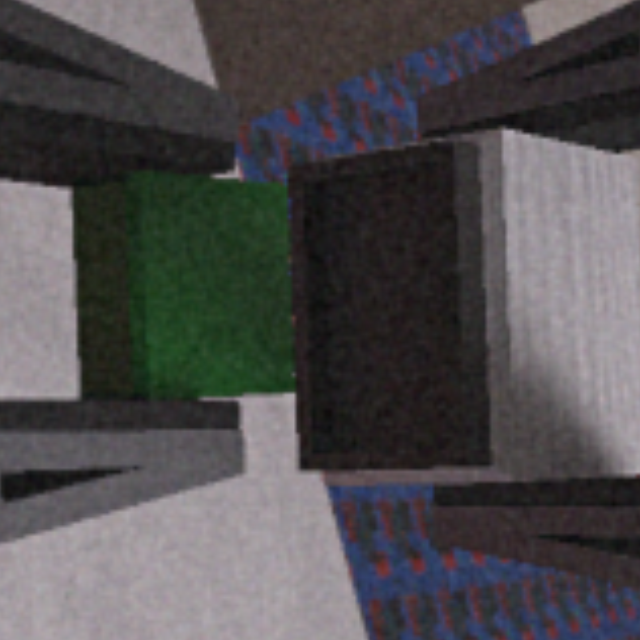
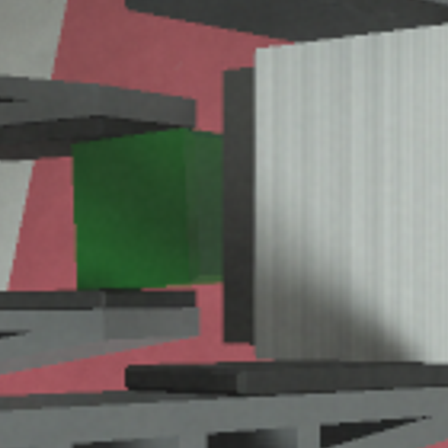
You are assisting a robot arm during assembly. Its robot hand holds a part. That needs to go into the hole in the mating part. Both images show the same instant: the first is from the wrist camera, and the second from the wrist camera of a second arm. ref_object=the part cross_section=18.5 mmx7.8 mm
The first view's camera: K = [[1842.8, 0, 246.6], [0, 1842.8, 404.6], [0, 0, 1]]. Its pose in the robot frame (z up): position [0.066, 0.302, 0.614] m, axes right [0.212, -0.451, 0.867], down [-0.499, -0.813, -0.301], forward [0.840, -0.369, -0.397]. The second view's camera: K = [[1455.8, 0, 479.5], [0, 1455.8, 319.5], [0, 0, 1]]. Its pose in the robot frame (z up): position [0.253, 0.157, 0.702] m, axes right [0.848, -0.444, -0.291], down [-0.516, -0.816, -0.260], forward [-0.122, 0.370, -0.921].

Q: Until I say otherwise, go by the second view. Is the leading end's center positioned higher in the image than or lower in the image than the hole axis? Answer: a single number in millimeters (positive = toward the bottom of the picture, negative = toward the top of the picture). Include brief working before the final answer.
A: Leading end at (214, 206), hole at (279, 212)
Gap along the axis ≈ 12.8 mm
Pushed straight in, it lands at (296, 201)
Its miss has a component of 10.1 px toward the top of the picture
Scale that way ≈ 8.65 px/mm
Offset = 10.1 / 8.65 = 1.2 mm
Answer: -1.2

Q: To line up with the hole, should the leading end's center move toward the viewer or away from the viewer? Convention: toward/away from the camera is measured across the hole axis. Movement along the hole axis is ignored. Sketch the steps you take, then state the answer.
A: The second view: leading end at (214, 206), hole at (279, 212)
The first view: leading end at (263, 291), hole at (373, 311)
Let g be the gap along the axis, d the offset away from the second view's camera, and s the offset downward in the second view
s ≈ -1.2 mm
In the second view it looks 7.8 mm out along the axis: 0.77 g - 0.64 d = 7.8
In the first view it looks 10.0 mm out along the axis: 0.58 g + 0.81 d - 0.03 s = 10.0
Solving: g = 12.8 mm, d = 3.2 mm
Answer: toward

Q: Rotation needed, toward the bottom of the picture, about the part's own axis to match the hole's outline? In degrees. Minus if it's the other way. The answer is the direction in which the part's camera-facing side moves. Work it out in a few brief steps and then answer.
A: Across its leading end, its midline runs from (211, 137) to (217, 275)
Matched to the hole, that would run from (212, 137) to (216, 275)
So it's rolled about 1° toward the bottom of the picture
Answer: -1
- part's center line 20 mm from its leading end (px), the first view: (110, 288)
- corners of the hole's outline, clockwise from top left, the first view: (302, 181), (438, 161), (448, 448), (312, 453)
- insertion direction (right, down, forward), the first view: [0.63, 0.00, 0.77]
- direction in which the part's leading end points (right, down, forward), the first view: [0.63, -0.03, 0.77]
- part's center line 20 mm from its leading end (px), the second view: (97, 218)
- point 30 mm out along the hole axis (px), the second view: (95, 222)
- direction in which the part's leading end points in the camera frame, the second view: [0.85, -0.04, -0.53]
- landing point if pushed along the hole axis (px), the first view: (347, 298)
